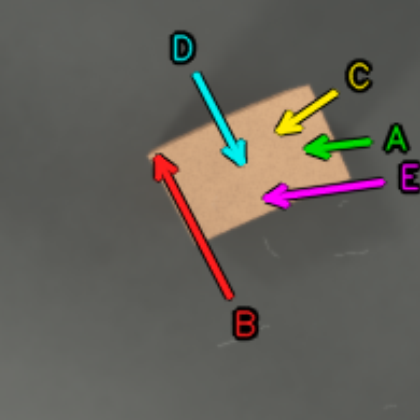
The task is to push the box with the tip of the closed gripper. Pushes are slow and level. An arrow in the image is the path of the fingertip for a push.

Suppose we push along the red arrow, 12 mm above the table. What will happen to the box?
It slides, and turns clockwise by about 45° (seen from above).
